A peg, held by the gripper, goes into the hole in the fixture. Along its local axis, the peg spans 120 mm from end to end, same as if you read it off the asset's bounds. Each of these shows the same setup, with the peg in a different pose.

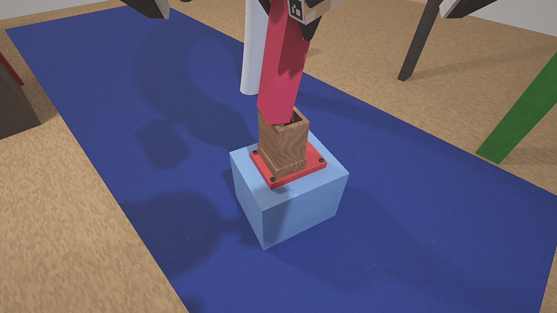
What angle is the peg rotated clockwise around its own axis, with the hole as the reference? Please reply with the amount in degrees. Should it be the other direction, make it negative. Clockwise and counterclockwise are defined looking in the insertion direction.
+6.2
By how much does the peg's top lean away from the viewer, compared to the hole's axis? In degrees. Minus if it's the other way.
+2.3
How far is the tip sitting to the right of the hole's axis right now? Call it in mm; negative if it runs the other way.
-11.1
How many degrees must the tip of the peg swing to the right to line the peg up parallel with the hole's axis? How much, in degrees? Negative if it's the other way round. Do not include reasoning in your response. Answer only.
+8.7
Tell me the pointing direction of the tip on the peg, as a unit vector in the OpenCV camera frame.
[-0.17, 0.71, 0.68]
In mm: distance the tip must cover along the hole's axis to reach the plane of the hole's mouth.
3.3 mm

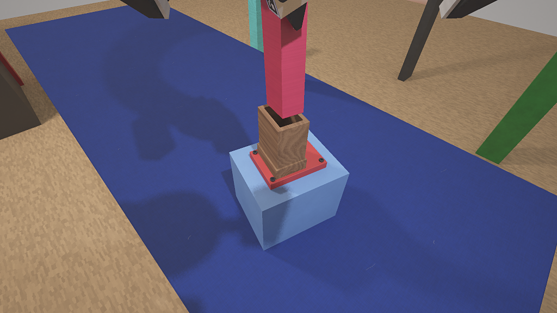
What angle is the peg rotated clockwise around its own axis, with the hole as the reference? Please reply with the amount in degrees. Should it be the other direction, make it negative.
0.0
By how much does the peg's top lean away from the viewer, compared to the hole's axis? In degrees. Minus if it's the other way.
+5.5
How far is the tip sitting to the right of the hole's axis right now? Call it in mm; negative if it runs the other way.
+1.5
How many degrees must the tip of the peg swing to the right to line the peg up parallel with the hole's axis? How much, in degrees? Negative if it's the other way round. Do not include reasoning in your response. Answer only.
-3.1
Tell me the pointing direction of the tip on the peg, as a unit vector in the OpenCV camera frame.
[0.03, 0.76, 0.65]
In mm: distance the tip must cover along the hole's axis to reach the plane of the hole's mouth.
8.8 mm

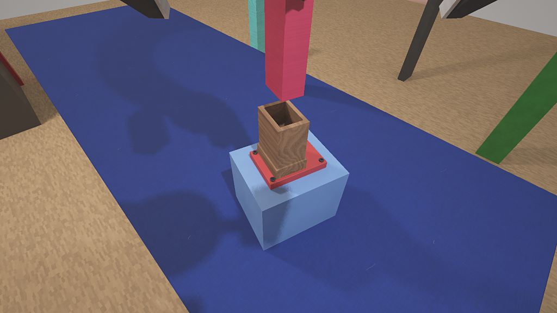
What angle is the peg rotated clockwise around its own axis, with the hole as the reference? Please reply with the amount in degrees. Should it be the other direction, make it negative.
0.0
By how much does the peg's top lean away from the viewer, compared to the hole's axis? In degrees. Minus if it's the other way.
0.0
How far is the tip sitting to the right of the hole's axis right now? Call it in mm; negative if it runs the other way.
0.0
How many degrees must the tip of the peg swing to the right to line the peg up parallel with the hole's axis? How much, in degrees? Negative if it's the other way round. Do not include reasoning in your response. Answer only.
0.0
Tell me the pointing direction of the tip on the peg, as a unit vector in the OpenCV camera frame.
[-0.02, 0.70, 0.72]
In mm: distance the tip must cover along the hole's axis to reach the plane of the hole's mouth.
28.2 mm

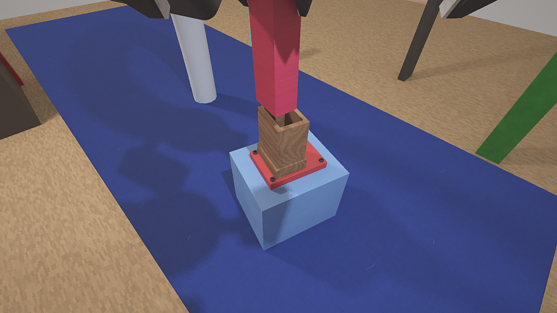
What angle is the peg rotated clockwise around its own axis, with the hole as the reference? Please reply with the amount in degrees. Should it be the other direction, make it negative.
-6.2
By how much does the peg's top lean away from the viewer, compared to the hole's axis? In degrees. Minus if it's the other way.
-1.1
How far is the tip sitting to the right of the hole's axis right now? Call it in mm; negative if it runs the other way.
-7.4
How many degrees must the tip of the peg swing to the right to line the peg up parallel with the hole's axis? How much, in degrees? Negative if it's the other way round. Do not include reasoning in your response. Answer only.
-1.9
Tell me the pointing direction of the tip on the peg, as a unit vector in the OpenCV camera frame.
[0.01, 0.68, 0.73]
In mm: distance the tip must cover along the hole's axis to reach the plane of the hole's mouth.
19.5 mm
